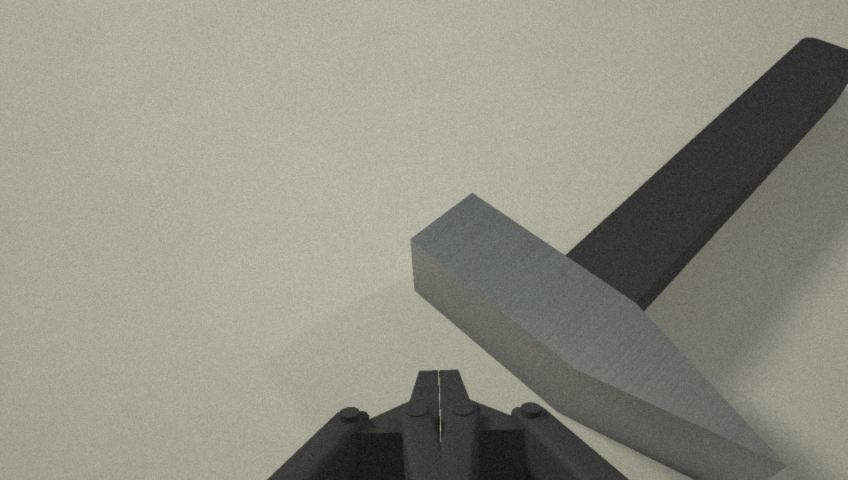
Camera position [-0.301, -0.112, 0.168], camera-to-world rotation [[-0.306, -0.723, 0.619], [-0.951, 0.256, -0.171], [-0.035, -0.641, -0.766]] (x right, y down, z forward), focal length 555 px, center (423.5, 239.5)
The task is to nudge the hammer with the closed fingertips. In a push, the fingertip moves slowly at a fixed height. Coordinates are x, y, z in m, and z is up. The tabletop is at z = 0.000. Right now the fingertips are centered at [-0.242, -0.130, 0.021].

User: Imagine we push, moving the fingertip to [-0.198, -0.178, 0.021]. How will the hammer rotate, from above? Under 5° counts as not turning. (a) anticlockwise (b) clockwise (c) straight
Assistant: b

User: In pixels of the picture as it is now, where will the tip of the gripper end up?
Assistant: [529, 246]

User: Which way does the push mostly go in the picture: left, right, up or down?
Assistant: up

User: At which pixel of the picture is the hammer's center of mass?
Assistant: [568, 302]

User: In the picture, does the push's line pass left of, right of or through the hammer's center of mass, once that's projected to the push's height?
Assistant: Left of it

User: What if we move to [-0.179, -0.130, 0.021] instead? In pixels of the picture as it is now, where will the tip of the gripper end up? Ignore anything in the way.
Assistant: [380, 242]
